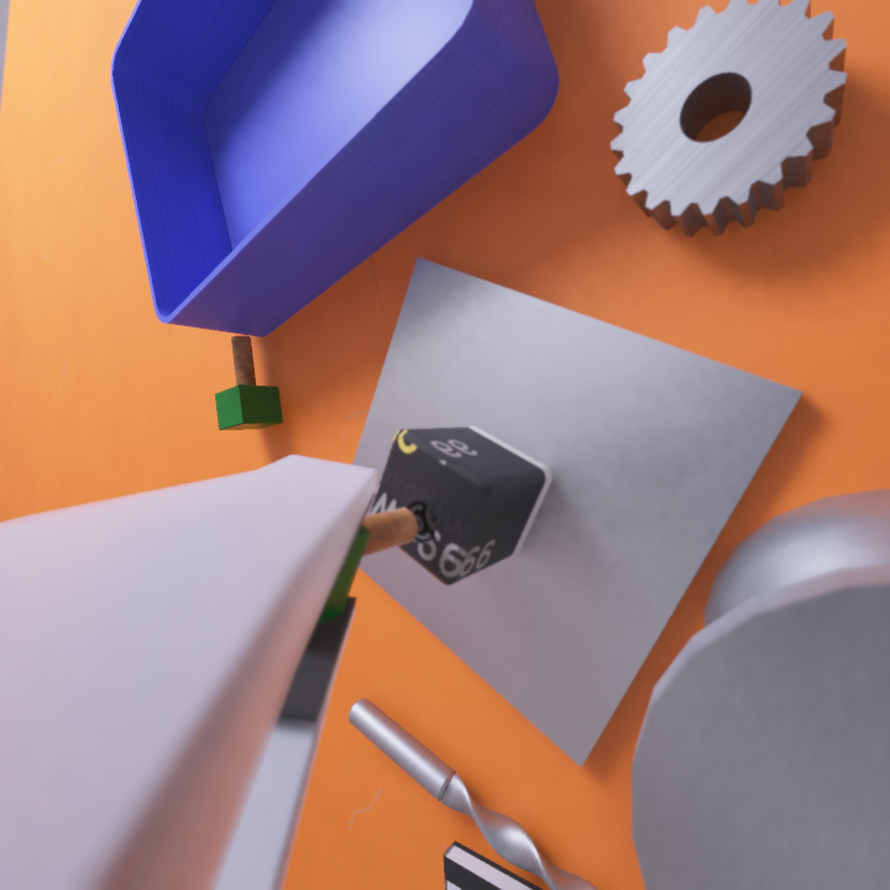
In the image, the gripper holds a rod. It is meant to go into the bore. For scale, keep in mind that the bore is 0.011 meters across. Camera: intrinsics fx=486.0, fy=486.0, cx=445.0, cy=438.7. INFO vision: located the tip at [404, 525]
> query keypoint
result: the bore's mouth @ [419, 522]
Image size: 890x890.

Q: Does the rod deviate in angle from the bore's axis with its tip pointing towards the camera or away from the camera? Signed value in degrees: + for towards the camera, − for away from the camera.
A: -0.2

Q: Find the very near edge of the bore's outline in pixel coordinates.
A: [435, 517]

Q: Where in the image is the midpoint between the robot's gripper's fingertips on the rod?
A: [322, 541]

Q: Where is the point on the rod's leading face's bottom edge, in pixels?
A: [408, 542]

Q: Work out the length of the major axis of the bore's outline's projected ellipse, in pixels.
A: 43

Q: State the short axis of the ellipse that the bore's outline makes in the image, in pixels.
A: 32

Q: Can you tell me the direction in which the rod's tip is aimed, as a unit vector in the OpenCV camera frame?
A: [0.59, -0.03, 0.81]

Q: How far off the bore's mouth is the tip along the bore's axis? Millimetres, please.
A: 5 mm

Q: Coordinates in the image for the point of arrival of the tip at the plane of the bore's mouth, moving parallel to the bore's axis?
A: [418, 521]

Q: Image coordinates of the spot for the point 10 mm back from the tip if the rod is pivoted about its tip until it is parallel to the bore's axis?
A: [375, 533]
